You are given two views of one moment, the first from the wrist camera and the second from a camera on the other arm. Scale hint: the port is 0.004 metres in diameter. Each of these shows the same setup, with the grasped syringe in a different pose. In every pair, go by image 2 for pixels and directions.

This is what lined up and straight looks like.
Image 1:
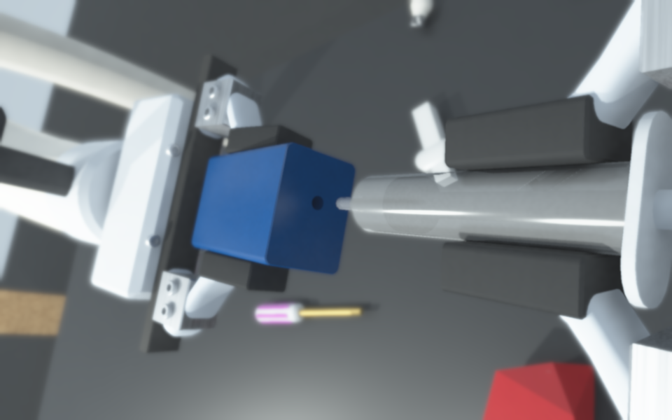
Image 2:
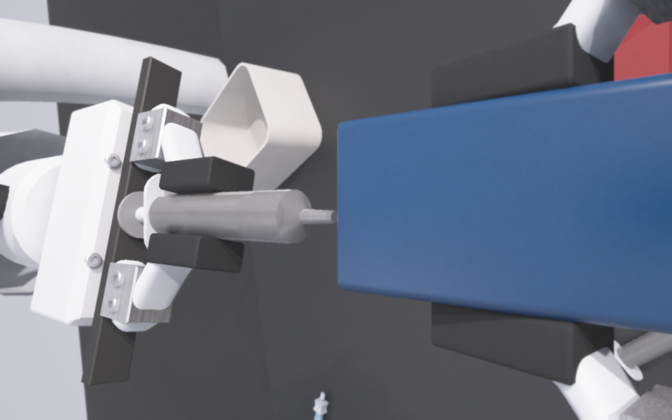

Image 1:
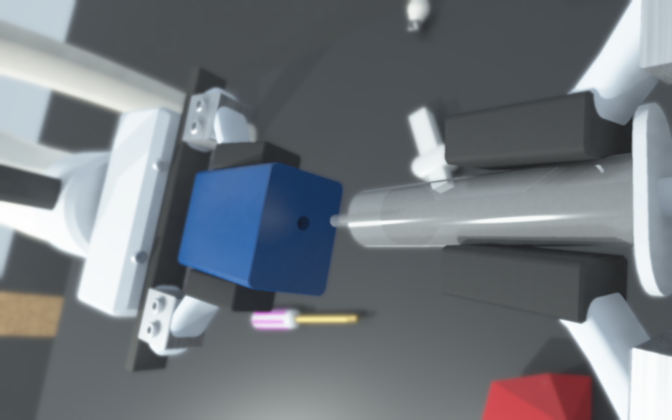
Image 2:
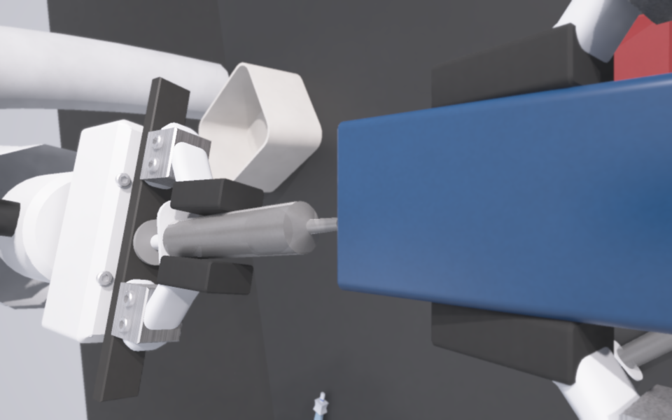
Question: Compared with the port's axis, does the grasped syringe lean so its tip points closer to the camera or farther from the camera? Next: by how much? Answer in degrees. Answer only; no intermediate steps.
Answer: 2° closer
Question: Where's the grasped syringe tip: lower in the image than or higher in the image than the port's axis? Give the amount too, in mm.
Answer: 1.5 mm lower
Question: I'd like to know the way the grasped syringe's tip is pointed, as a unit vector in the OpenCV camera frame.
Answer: [0.77, -0.10, -0.63]
